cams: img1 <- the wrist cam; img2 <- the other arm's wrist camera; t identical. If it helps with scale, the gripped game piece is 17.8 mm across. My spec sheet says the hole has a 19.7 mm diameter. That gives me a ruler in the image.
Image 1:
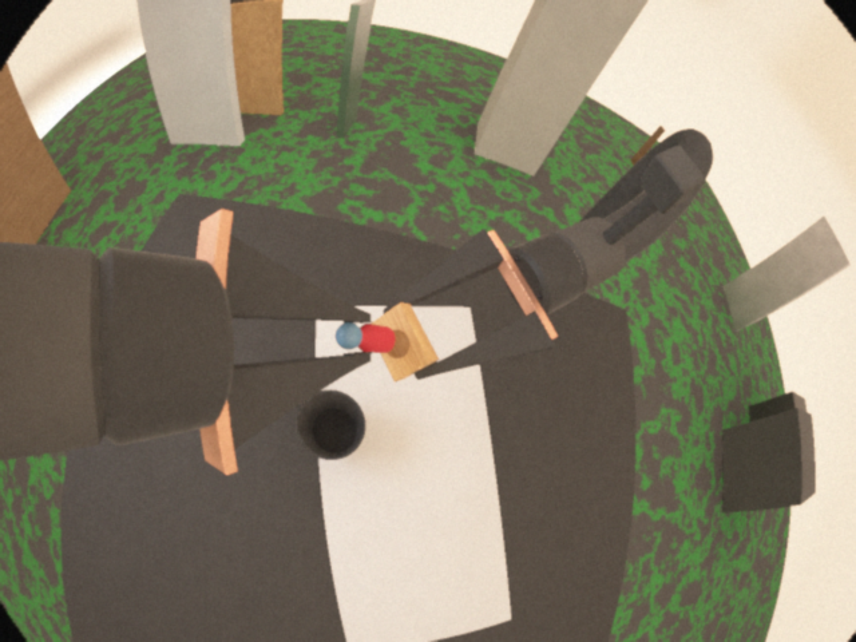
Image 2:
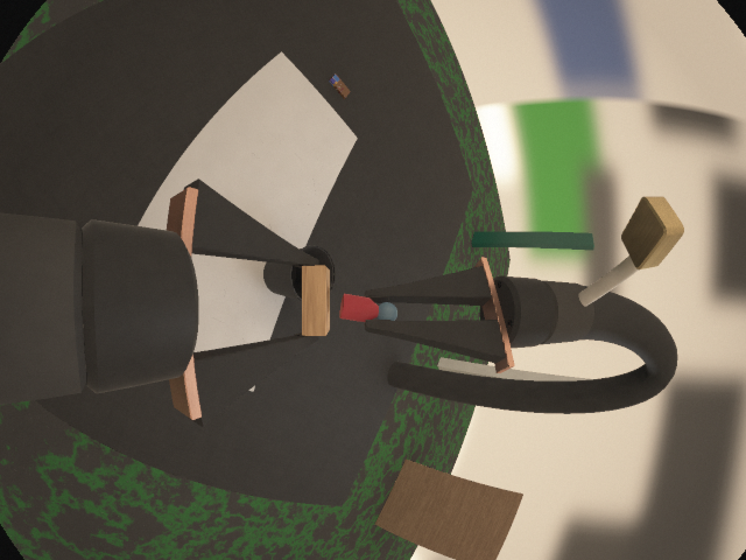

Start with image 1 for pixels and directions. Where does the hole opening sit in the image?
(396, 344)
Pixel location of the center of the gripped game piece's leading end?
(385, 339)
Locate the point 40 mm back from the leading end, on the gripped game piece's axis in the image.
(339, 335)
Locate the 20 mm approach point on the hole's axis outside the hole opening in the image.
(381, 345)
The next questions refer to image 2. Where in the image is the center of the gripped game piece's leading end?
(341, 305)
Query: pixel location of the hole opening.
(328, 299)
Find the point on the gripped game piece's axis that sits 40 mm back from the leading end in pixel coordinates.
(395, 314)
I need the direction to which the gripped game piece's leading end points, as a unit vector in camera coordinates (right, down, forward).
[-0.96, -0.17, -0.23]
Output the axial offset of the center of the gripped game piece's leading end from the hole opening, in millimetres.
9.3 mm
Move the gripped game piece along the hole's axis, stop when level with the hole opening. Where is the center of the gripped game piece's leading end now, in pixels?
(328, 305)
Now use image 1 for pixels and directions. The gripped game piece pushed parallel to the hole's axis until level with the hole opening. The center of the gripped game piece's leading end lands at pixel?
(391, 339)
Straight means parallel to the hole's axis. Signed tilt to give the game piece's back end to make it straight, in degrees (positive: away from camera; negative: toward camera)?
-10°
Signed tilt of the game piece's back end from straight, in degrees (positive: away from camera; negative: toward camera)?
+10°
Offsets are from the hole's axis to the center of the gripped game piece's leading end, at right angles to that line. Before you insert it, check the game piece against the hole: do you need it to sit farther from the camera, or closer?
Closer
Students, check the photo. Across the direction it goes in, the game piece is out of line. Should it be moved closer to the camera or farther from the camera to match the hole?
Closer
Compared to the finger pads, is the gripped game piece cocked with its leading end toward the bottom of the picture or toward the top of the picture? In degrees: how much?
down, 5°
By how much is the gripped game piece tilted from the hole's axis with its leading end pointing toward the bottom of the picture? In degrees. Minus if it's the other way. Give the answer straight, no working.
6
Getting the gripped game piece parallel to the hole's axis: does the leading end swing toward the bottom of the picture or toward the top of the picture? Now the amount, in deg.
up, 6°
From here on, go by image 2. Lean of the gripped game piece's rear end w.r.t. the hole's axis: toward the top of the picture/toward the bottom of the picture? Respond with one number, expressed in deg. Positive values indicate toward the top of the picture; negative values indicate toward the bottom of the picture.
-10
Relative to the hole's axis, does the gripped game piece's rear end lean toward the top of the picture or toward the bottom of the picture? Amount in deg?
down, 10°
